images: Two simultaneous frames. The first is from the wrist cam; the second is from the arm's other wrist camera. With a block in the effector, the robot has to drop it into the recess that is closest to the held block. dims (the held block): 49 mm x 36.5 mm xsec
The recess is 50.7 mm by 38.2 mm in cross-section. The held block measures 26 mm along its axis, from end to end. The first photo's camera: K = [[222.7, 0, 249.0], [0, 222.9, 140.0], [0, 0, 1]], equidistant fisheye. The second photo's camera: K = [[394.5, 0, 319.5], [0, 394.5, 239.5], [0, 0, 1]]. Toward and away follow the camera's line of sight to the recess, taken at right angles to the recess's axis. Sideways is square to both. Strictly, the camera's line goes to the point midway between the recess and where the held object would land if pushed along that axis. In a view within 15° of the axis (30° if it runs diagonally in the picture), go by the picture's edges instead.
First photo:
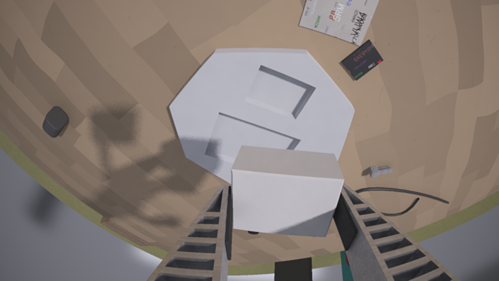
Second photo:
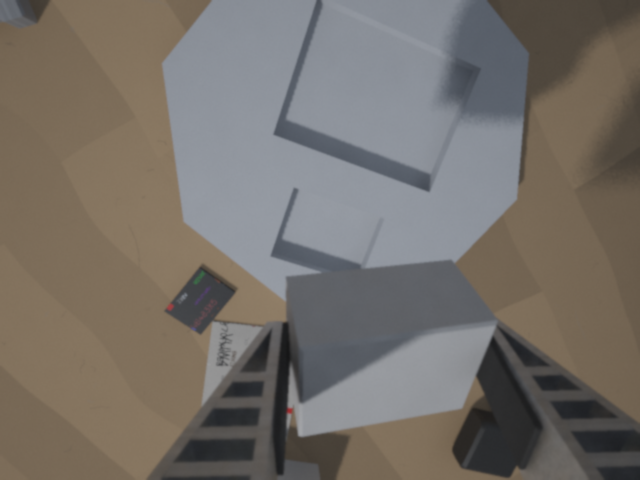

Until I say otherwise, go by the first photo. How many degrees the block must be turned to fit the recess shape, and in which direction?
21° clockwise

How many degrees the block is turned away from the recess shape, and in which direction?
21° counterclockwise

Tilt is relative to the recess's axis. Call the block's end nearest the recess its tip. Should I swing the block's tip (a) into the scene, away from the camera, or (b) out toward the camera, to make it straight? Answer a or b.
b

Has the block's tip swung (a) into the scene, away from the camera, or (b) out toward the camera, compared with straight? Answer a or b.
a

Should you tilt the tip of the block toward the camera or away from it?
toward

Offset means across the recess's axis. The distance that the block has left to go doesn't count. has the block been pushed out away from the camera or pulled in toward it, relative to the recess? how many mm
pulled in toward the camera, 1.5 mm

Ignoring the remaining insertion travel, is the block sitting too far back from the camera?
No.

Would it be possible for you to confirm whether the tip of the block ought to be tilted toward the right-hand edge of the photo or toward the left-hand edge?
It ought to be tilted toward the left-hand edge.

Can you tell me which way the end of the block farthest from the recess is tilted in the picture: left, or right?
Left

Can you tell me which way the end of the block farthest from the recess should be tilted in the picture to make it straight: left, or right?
Right
